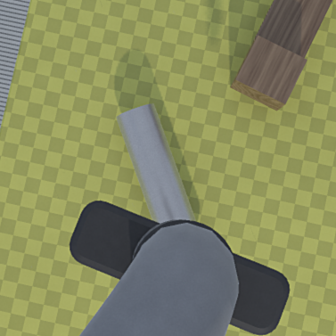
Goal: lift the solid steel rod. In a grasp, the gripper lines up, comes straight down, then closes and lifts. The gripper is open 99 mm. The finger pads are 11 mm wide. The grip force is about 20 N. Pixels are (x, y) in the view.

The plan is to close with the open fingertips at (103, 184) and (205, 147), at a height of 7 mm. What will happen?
It's held firmly, and lifts cleanly.
